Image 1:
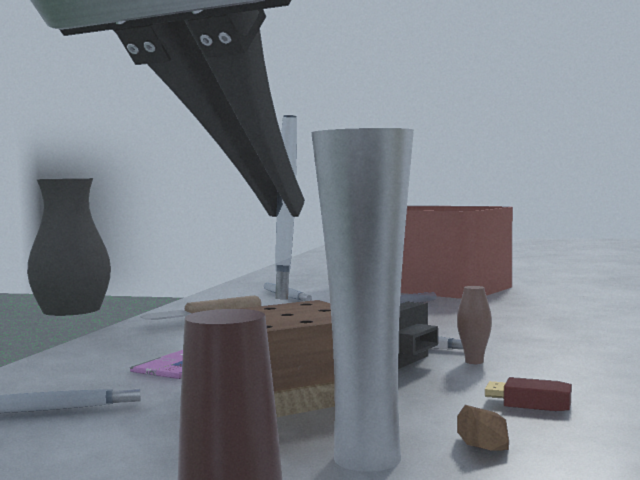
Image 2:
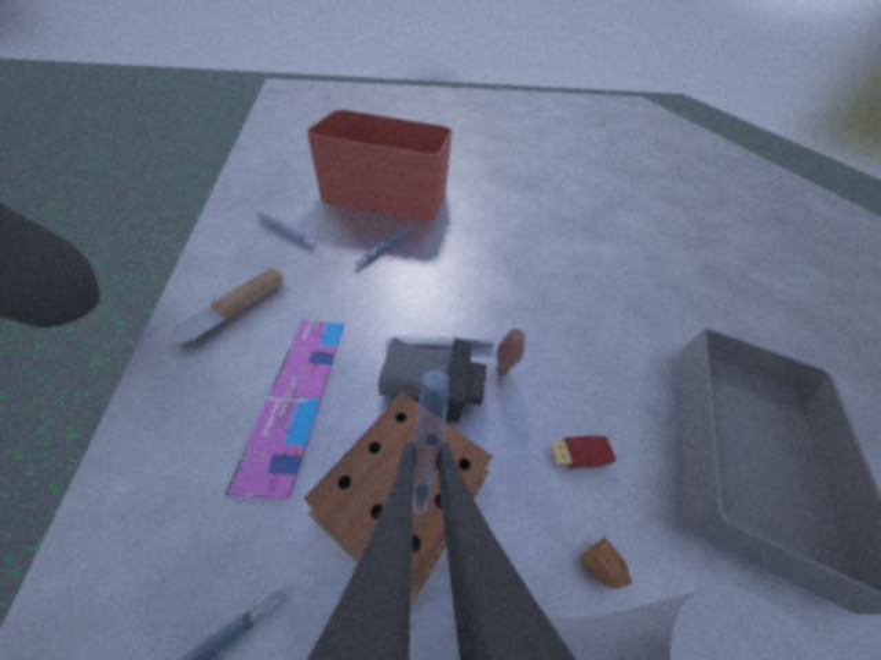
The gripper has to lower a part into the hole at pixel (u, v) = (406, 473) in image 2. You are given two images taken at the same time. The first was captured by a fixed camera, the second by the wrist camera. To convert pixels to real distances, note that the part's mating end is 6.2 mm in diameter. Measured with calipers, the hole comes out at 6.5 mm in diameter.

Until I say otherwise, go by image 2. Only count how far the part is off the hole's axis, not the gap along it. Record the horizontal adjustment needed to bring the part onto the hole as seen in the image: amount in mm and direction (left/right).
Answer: 7 mm left
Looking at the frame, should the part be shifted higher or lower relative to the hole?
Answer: Higher
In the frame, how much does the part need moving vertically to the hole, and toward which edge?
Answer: 17 mm, toward the top edge
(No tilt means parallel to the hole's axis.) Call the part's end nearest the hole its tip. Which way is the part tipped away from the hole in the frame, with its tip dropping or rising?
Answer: dropping
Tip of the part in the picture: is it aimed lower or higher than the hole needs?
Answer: lower
